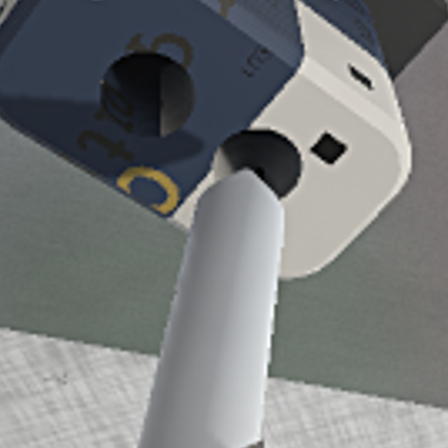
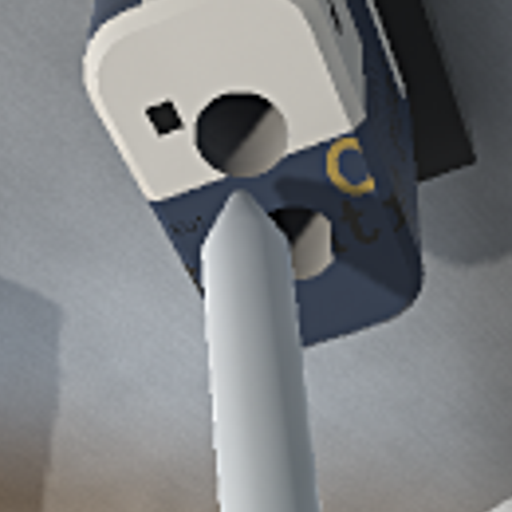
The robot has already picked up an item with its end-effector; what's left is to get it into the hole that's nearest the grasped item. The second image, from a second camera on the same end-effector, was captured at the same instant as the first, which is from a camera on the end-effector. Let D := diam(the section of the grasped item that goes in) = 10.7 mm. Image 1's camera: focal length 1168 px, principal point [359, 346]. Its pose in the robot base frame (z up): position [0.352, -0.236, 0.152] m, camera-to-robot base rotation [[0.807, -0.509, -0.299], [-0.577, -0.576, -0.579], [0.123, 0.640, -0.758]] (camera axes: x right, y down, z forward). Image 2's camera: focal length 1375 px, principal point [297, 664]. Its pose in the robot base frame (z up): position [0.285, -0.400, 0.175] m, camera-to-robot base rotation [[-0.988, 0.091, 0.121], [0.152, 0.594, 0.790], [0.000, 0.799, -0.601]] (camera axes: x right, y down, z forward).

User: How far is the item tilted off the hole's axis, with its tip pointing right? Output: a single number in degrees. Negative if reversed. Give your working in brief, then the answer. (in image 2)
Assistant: Tip at [240, 198]
30 mm back along its center line: [258, 381]
If it were straight, that would be at [233, 359]
The difference has a component of 25.5 px right
At about 8.94 px/mm, that's 25.5 / 8.94 = 2.9 mm
Its rear end leans asin(2.9 / 30) = 6° that way, so its tip points left
Answer: -6
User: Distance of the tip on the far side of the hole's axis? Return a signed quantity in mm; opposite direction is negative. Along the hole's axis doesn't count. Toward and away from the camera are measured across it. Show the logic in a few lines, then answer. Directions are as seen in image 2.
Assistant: Image 2: tip at [240, 198], hole at [241, 135]
Image 1: tip at [246, 178], hole at [257, 167]
Let g be the gap along the axis, d the offset away from image 2's camera, and s the offset to the right in image 2
s ≈ 0.2 mm
In image 2 it looks 7.3 mm out along the axis: 0.53 g + 0.85 d = 7.3
In image 1 it looks 1.2 mm out along the axis: 0.52 g - 0.8 d + 0.3 s = 1.2
Solving: g = 7.9 mm, d = 3.7 mm
Answer: 3.7
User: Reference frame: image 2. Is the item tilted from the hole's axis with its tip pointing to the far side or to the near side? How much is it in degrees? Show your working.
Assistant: Tip at [240, 198]
30 mm back along its center line: [258, 381]
If it were straight, that would be at [233, 359]
The difference has a component of 22.5 px to the far side
At about 6.88 px/mm, that's 22.5 / 6.88 = 3.3 mm
Its rear end leans asin(3.3 / 30) = 6° that way, so its tip points to the near side
Answer: near side, 6°
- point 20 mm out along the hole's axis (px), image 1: [267, 255]
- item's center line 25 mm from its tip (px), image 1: [226, 289]
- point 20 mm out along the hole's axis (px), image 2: [237, 233]
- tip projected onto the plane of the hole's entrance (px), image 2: [242, 161]
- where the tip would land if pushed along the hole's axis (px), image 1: [243, 146]
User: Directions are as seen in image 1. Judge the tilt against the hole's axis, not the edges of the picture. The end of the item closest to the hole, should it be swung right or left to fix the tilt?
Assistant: It should be swung left.
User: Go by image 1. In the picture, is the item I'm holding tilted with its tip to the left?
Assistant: No
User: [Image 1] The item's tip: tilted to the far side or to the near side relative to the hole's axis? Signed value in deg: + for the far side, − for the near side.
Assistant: 4
